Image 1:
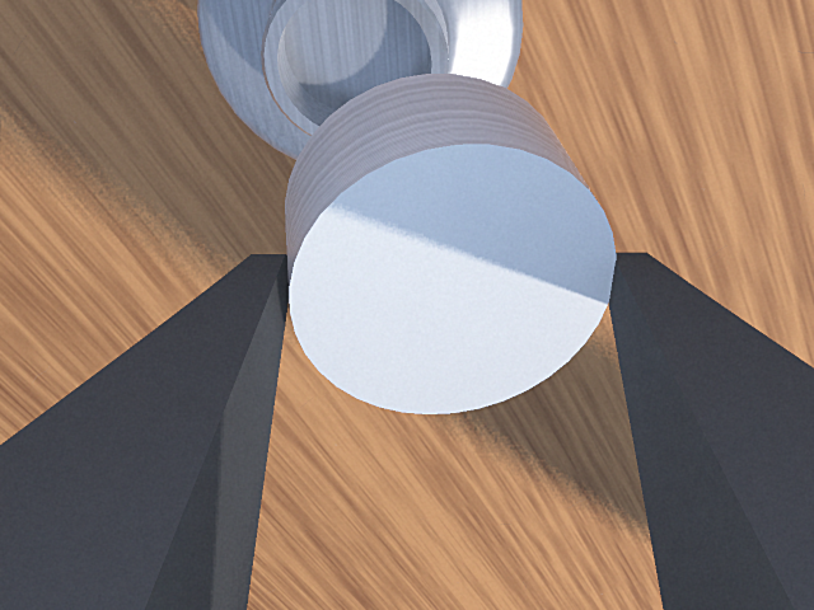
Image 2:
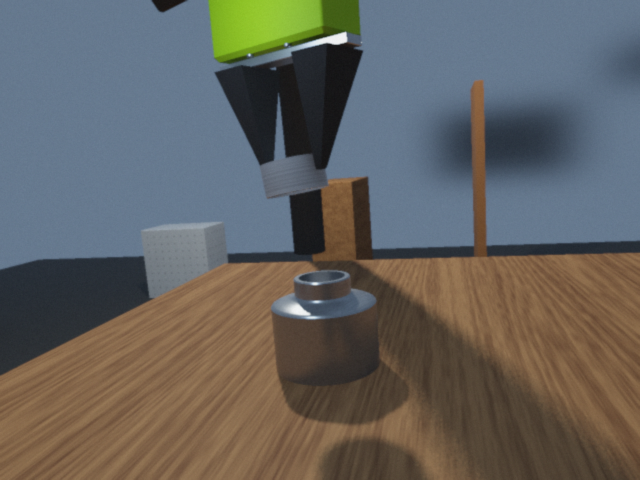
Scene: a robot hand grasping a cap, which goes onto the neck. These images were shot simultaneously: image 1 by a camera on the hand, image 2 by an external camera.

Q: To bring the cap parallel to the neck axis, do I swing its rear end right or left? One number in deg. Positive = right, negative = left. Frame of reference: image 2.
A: 7.3
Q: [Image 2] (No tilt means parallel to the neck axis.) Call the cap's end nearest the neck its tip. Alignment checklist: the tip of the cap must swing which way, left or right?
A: left
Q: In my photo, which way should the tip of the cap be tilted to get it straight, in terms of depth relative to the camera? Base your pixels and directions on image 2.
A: Away from the camera
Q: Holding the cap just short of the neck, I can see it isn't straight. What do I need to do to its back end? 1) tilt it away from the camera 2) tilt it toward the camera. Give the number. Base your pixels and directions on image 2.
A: 2
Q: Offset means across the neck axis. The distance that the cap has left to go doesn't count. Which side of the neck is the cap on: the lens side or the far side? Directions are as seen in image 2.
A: the far side
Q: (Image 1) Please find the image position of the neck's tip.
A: x=354, y=66
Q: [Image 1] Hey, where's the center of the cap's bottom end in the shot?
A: x=428, y=209
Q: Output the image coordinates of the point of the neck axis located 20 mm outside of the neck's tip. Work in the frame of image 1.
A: x=347, y=107
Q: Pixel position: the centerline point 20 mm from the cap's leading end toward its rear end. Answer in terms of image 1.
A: x=452, y=285
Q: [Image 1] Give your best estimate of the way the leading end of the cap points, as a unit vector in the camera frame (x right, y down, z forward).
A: [-0.14, -0.60, 0.79]
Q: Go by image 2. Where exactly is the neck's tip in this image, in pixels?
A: x=321, y=276
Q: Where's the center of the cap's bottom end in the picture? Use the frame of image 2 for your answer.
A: x=297, y=192
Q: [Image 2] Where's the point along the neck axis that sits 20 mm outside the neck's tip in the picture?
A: x=319, y=247
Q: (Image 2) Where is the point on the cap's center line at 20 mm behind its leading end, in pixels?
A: x=291, y=163
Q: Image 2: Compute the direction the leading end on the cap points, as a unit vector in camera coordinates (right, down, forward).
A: [0.20, 0.98, 0.07]
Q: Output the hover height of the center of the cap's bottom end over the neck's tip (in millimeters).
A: 57.9 mm
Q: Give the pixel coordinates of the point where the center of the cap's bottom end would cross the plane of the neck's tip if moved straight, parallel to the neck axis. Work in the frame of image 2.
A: x=304, y=274
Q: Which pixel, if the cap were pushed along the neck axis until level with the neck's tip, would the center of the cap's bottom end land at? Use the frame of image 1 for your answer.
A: x=428, y=62
